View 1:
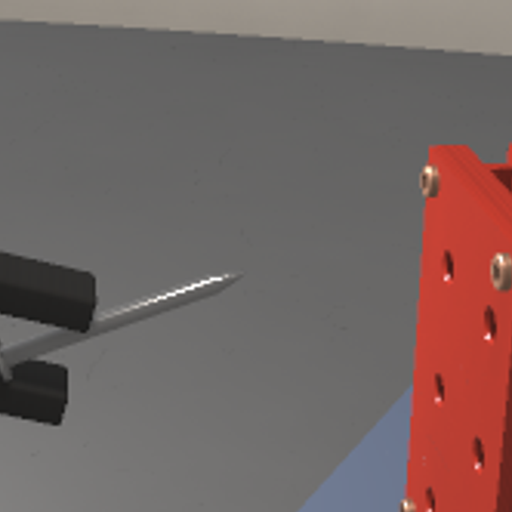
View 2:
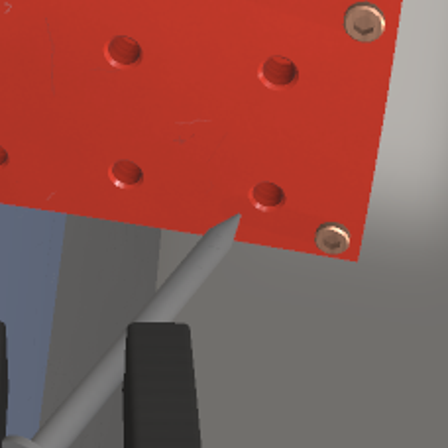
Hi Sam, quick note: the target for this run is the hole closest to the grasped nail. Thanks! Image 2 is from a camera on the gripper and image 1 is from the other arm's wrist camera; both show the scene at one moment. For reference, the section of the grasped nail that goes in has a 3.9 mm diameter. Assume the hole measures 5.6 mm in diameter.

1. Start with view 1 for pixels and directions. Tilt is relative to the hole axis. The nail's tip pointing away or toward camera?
toward
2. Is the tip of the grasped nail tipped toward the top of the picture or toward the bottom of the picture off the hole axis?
Up
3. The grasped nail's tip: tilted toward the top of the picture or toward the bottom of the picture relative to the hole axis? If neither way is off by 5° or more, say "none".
Up
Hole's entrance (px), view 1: [448, 266]
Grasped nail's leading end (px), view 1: [243, 274]
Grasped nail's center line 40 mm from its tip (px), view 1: [42, 343]
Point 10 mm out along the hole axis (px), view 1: [397, 269]
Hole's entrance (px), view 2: [278, 73]
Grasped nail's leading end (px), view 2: [239, 215]
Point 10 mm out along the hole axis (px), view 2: [269, 105]
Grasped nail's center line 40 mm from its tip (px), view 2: [73, 415]
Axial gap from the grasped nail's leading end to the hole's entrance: 40 mm
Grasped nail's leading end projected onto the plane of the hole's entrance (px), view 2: [278, 66]
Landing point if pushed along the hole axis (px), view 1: [446, 264]
